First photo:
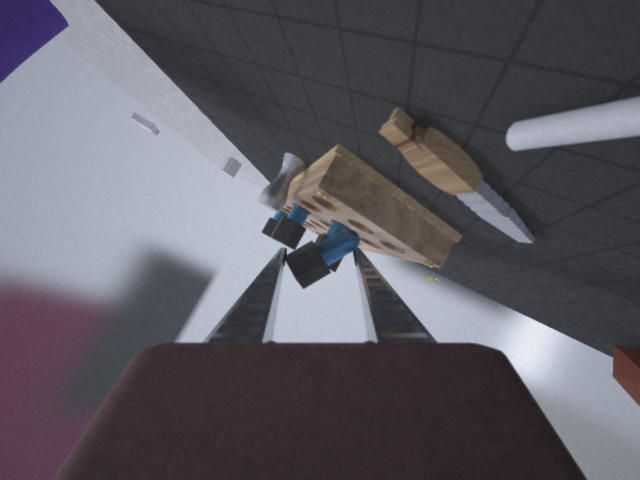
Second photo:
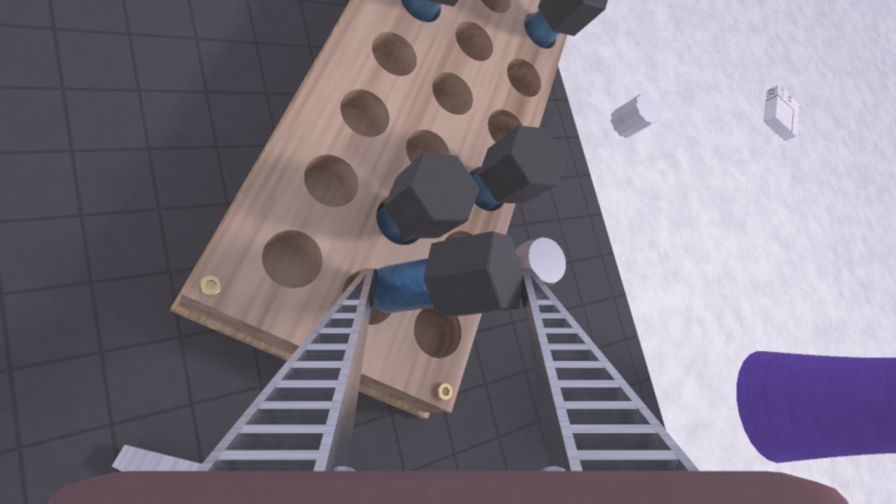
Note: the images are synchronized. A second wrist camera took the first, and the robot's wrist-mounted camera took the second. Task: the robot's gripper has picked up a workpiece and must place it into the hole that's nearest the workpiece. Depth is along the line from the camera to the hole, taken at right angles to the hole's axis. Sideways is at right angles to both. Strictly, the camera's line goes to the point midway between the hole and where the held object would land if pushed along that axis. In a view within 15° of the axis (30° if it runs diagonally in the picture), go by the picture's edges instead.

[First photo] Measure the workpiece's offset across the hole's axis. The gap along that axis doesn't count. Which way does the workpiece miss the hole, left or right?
right
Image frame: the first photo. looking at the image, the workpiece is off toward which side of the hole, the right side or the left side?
the right side
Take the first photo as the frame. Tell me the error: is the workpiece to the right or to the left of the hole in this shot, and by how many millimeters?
To the right, 1.2 millimeters
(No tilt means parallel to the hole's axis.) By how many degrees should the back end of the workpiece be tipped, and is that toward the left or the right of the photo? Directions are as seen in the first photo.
31.0°, toward the right.
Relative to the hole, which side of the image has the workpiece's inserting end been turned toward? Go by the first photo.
Right
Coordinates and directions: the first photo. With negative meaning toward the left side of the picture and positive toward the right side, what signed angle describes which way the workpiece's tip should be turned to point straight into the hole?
-31.0°
